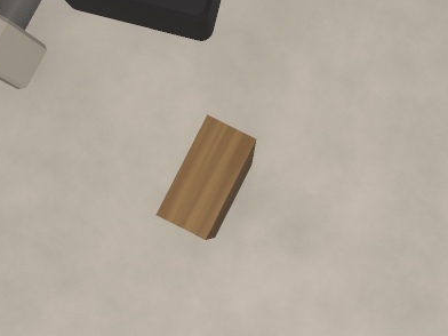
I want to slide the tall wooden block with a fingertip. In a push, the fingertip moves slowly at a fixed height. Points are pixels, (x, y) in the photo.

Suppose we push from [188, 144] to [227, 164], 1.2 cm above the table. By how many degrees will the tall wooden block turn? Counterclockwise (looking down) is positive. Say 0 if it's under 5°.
-35
